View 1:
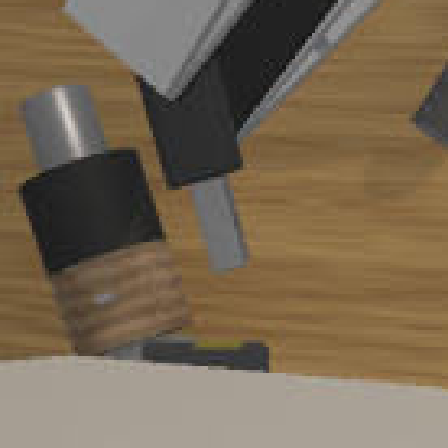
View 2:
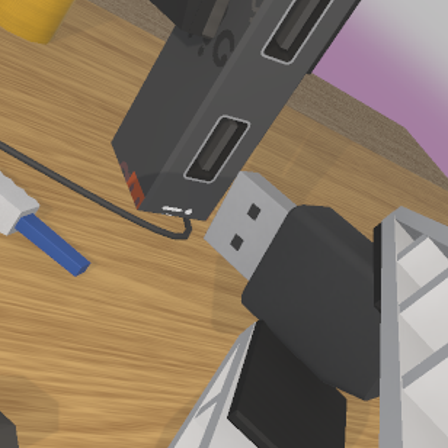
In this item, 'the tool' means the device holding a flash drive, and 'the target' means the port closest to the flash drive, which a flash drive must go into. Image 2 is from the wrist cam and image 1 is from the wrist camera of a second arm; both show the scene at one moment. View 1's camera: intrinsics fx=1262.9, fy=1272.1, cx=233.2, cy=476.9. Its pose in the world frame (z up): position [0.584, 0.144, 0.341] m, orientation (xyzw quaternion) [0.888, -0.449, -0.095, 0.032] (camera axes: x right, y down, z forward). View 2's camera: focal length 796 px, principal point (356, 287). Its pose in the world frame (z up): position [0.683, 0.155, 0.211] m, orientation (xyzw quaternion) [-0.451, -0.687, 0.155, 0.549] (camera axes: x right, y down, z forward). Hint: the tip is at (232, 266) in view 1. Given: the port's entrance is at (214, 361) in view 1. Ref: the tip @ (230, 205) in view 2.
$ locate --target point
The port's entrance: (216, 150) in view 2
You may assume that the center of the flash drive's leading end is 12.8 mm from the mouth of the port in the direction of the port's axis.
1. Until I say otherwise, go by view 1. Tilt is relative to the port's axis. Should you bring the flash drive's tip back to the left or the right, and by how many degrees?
The left, 16°
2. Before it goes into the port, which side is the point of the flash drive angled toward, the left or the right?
It's angled toward the right.
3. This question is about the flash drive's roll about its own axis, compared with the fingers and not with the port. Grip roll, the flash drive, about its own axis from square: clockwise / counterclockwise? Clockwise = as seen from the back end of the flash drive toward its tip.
counterclockwise
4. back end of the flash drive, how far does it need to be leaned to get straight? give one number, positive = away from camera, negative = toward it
+11°
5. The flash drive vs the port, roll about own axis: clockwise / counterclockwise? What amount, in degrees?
5 degrees clockwise
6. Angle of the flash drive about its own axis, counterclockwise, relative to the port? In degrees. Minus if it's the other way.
-5
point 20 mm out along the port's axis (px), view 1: (214, 213)
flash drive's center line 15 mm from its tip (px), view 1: (201, 156)
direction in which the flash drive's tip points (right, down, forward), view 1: [0.27, 0.93, 0.23]
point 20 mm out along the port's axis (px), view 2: (261, 242)
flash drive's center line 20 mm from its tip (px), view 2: (322, 287)
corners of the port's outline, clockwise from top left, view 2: (222, 116), (249, 123), (211, 181), (184, 176)
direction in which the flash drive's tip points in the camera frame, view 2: [-0.69, -0.61, 0.39]
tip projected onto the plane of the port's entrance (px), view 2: (202, 147)
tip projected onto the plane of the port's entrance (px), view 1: (232, 361)
